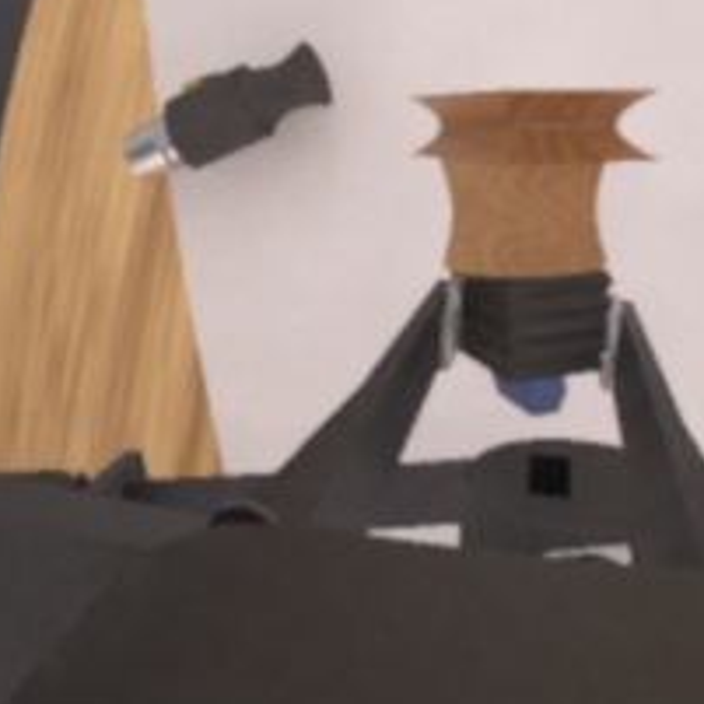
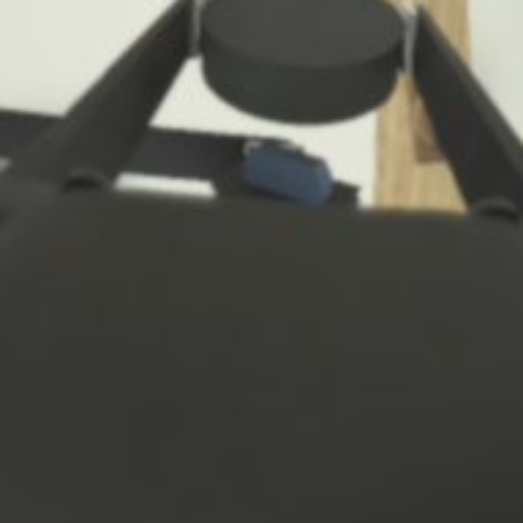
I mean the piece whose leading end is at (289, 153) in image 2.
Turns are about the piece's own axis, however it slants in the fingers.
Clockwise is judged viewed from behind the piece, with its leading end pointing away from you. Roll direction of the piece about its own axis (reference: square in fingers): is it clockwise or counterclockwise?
Counterclockwise
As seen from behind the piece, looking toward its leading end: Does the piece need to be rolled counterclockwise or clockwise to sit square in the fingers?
Clockwise
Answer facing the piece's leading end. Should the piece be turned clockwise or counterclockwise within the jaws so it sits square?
Counterclockwise
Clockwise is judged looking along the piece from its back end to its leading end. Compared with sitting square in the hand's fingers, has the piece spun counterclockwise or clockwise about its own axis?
Counterclockwise
